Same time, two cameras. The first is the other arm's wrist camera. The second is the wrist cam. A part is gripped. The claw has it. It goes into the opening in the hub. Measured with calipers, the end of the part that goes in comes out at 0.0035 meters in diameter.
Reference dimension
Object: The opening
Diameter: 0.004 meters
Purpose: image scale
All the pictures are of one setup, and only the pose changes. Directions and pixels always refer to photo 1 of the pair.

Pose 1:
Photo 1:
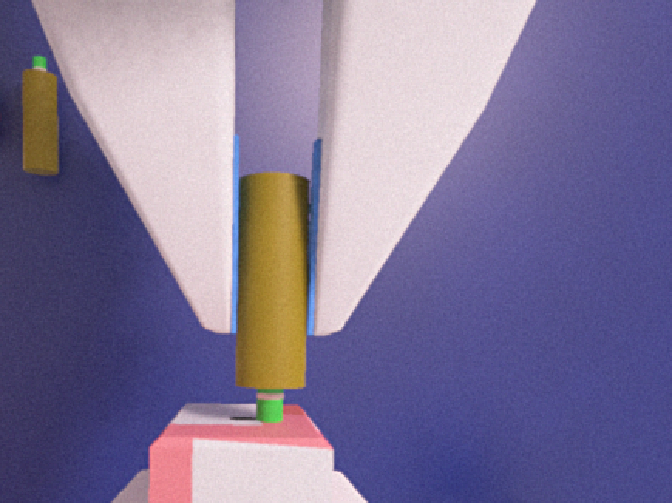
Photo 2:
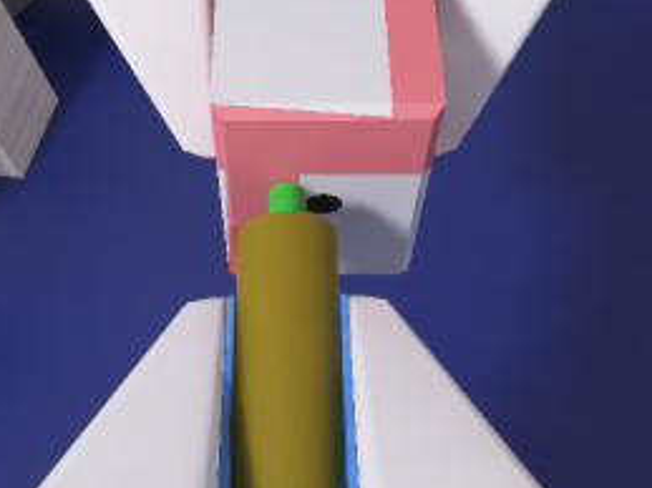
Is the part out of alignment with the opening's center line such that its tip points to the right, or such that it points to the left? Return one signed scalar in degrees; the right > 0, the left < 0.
0.0

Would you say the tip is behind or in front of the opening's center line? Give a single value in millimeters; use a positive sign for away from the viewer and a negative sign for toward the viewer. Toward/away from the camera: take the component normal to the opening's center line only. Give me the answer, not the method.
-2.7

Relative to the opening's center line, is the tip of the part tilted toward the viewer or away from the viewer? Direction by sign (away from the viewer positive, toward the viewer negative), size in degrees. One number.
0.0
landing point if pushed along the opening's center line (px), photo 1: [269, 421]
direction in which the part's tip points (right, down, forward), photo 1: [-0.02, 1.00, 0.06]

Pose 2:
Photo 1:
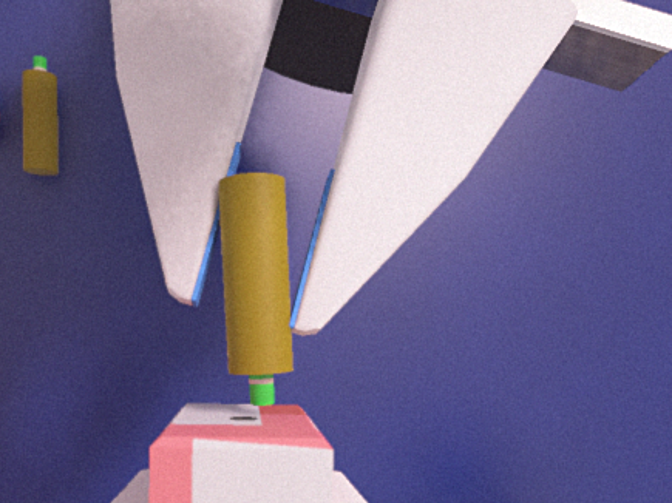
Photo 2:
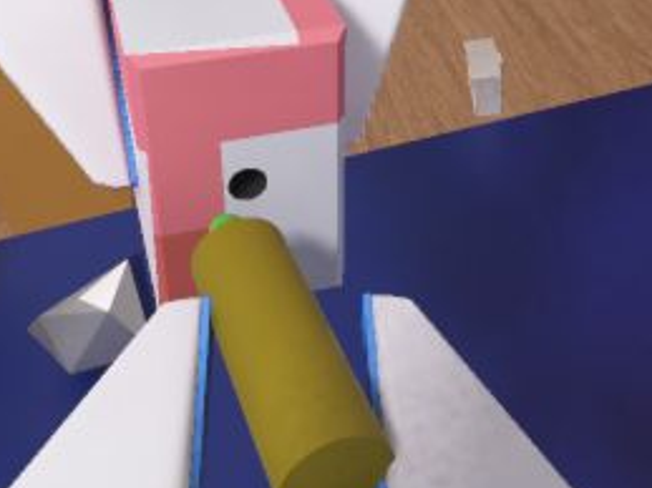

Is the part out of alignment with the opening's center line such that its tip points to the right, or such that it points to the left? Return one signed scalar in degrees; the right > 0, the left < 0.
3.9

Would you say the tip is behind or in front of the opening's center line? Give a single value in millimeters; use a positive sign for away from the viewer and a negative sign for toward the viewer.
3.6

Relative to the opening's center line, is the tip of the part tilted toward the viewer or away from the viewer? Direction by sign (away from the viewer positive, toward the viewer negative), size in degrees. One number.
1.3
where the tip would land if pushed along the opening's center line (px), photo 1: [262, 415]
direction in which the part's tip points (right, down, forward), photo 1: [0.05, 0.99, 0.09]
